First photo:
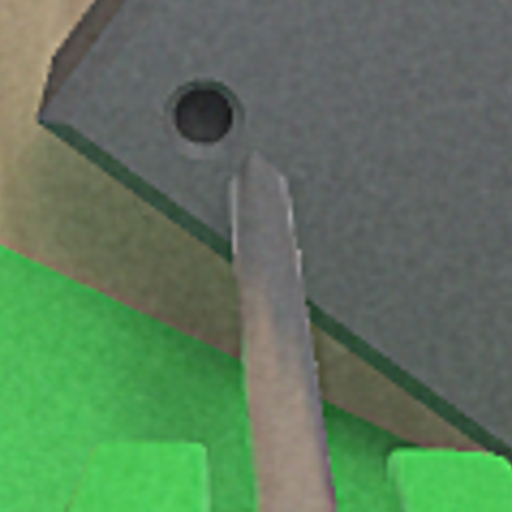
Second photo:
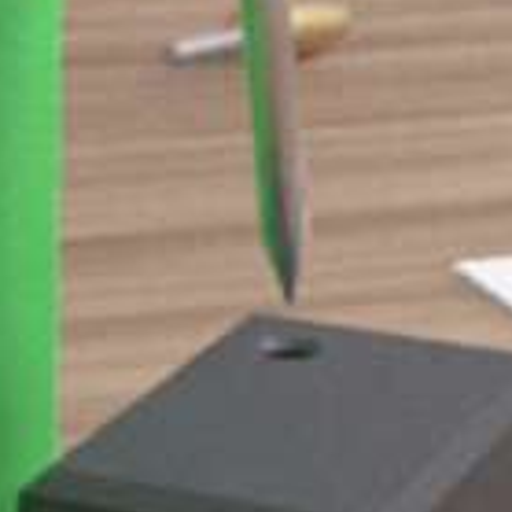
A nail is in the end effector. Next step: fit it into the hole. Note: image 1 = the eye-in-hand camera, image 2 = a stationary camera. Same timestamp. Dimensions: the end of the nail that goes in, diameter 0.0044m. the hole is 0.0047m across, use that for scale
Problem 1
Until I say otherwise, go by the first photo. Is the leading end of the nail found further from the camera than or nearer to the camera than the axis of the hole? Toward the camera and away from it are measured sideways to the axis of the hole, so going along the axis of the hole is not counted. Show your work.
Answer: The first photo: tip at [254, 154], hole at [203, 119]
The second photo: tip at [290, 302], hole at [287, 348]
Let g be the gap along the axis, d the offset away from the first photo's camera, and s the offset to the right in the first photo
s ≈ 3.6 mm
In the first photo it looks 2.8 mm out along the axis: 0.28 g + 0.96 d - 0.04 s = 2.8
In the second photo it looks 4.1 mm out along the axis: 0.95 g - 0.12 d - 0.3 s = 4.1
Solving: g = 5.6 mm, d = 1.4 mm
=> Further

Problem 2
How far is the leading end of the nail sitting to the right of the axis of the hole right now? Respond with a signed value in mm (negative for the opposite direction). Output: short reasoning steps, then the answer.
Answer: Tip at [254, 154], hole at [203, 119]
Gap along the axis ≈ 5.7 mm
Pushed straight in, it lands at [250, 132]
Its miss has a component of 45.6 px to the right
Scale that way ≈ 12.53 px/mm
Offset = 45.6 / 12.53 = 3.6 mm
=> +3.6

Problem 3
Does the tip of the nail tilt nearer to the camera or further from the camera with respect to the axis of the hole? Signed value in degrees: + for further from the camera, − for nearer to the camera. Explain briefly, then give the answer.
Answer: If it were straight, the nail would be seen about 18° from end-on
It's seen about 25° from end-on
Its tail end leans 25 - 18 = 7° further from the camera, so its tip points nearer to the camera
=> -7
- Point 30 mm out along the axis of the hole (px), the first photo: [212, 258]
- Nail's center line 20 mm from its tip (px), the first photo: [269, 284]
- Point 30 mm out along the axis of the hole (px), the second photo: [298, 31]
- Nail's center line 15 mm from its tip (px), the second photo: [276, 145]
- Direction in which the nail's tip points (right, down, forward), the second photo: [0.09, 0.93, 0.35]
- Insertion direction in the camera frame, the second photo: [-0.02, 0.95, 0.33]
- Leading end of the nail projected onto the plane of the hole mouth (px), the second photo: [287, 361]
